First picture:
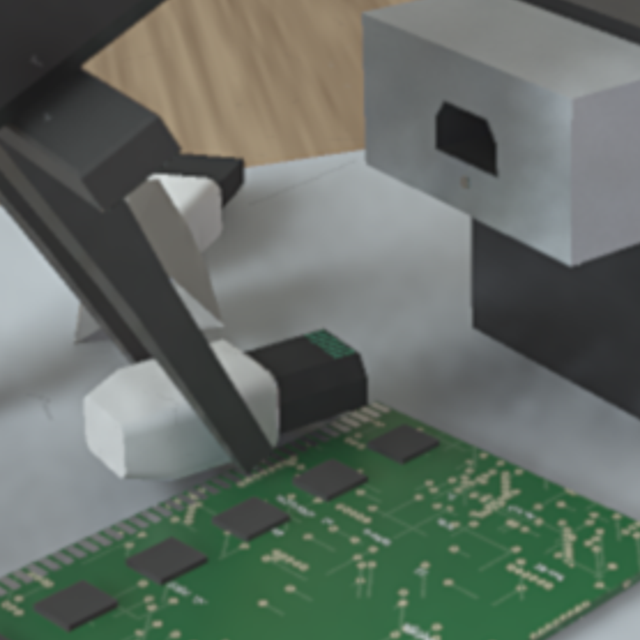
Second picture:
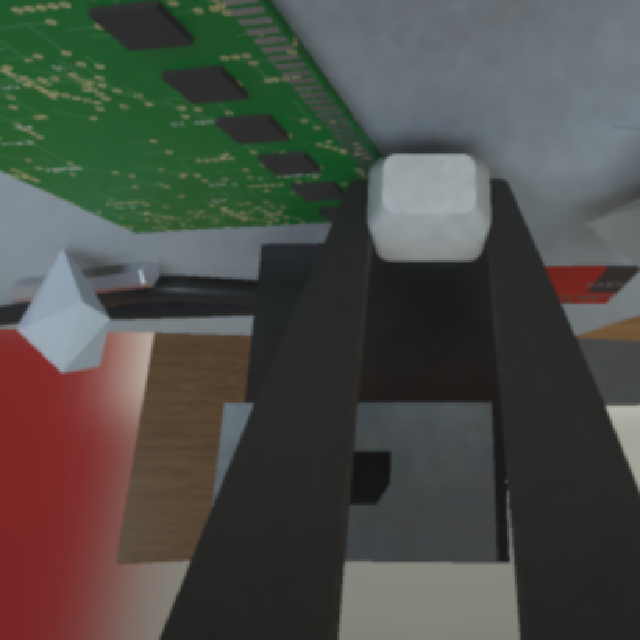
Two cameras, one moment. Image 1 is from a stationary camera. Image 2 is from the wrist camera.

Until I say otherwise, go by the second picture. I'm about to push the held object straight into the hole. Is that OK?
Not yet. Swing the held object's back end 4° left, pivoting on its tip. Move the held object 15.1 mm left and 37.8 mm toward the bottom of the picture. Then slide it straight in.
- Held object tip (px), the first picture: [343, 363]
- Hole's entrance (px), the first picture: [465, 136]
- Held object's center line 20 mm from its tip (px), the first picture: [222, 400]
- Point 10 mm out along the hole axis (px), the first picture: [408, 152]
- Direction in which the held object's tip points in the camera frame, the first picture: [0.77, -0.15, 0.62]
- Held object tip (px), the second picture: [429, 247]
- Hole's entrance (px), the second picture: [348, 477]
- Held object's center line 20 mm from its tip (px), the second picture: [429, 218]
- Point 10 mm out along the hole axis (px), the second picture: [338, 479]
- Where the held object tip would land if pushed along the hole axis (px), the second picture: [432, 261]
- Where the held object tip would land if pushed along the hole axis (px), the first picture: [409, 340]
